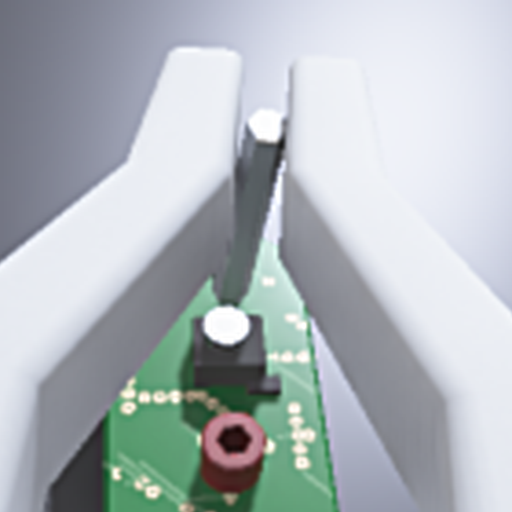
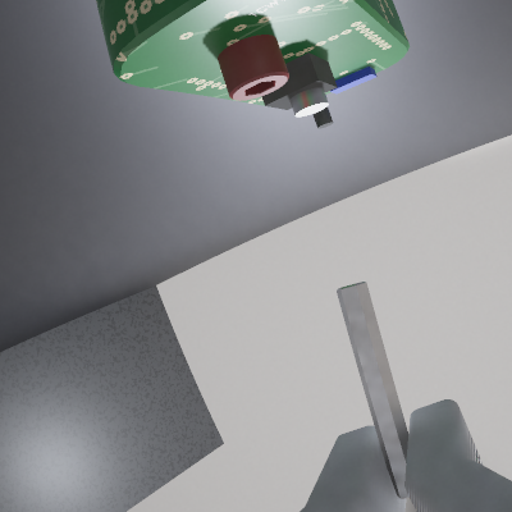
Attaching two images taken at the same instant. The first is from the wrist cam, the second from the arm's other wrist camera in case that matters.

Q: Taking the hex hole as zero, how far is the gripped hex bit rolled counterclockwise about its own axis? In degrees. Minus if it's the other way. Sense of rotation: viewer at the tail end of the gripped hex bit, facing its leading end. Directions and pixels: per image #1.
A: -9
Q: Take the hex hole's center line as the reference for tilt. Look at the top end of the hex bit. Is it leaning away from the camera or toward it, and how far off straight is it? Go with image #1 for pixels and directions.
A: Toward the camera, 7 degrees
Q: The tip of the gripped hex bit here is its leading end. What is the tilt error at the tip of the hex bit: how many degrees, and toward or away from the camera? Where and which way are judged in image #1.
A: 7° away from the camera
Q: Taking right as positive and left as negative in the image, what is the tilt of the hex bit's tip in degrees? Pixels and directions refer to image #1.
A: -4°
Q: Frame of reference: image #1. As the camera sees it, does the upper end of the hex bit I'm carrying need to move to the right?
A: No
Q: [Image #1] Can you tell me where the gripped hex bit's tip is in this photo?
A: (229, 292)
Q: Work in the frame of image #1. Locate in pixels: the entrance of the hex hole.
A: (234, 439)
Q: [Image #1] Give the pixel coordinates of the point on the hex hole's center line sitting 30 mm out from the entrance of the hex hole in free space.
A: (250, 308)
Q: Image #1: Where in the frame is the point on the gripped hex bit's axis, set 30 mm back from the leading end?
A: (263, 145)
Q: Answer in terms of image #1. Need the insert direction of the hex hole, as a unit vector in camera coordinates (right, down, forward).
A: [-0.12, 0.74, 0.67]
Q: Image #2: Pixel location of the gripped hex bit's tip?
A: (350, 284)
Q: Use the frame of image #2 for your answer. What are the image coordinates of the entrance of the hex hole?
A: (260, 88)
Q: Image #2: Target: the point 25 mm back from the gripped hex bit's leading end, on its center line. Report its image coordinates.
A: (395, 444)
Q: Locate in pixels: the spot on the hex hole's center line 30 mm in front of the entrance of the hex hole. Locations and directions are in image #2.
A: (326, 274)
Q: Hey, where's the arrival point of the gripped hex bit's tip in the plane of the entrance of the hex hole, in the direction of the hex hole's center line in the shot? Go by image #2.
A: (277, 80)
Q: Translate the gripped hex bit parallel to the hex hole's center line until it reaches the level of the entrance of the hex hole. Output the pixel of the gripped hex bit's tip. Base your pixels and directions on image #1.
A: (214, 436)
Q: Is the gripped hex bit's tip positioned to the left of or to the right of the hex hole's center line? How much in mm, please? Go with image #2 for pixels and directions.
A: right, 3 mm
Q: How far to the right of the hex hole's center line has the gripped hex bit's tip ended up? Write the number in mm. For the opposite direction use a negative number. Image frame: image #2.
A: 3
